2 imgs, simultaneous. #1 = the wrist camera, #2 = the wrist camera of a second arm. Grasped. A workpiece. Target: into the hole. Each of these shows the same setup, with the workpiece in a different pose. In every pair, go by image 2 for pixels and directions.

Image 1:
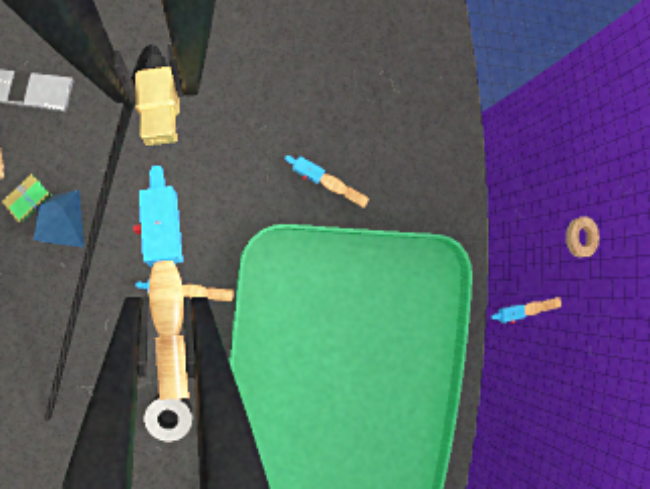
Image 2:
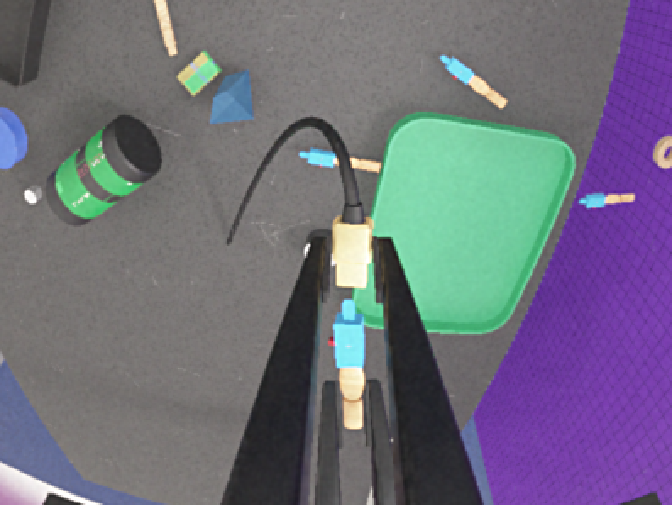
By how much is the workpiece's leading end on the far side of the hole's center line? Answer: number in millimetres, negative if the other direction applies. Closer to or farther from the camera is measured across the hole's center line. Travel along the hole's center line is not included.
1.0
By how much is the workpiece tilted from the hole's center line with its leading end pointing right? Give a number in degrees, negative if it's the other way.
-3

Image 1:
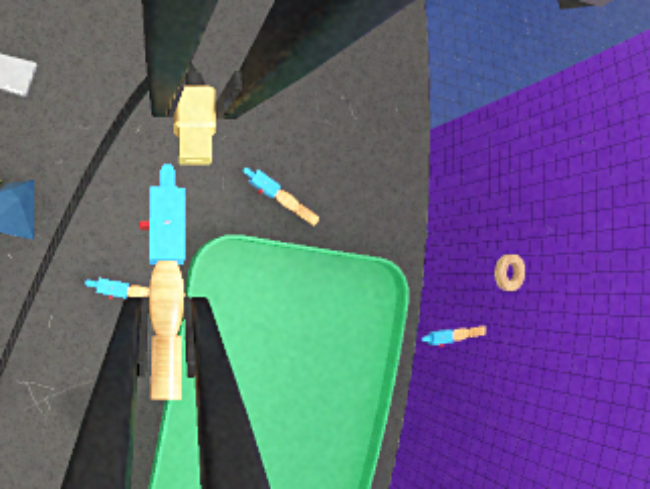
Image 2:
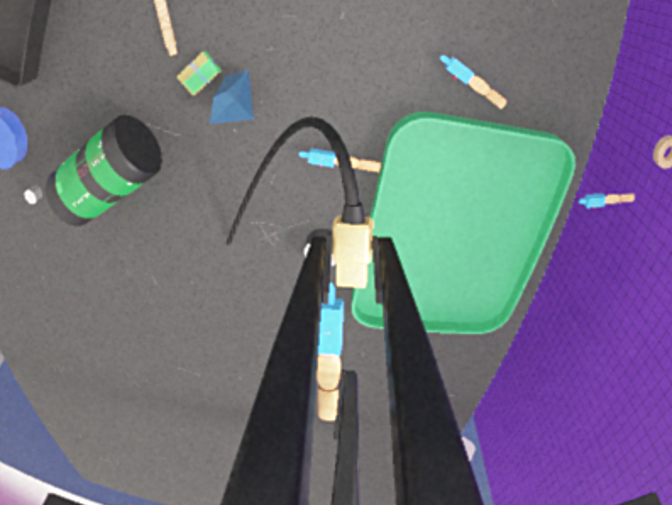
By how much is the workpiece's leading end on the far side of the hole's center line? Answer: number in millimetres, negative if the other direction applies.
1.3
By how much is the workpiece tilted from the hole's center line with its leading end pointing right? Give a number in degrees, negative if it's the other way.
1

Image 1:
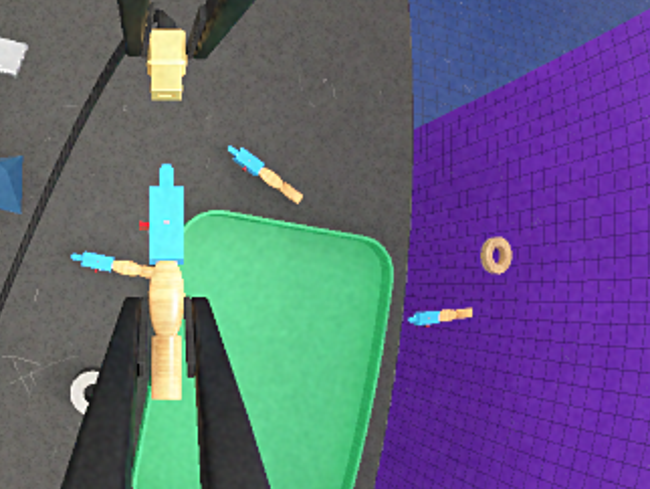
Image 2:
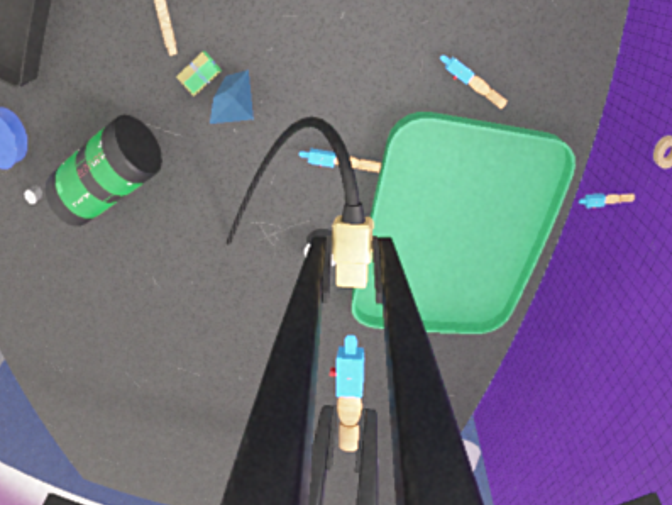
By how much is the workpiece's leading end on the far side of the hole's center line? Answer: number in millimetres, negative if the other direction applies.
-0.1
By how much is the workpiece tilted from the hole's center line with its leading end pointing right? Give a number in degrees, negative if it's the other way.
0
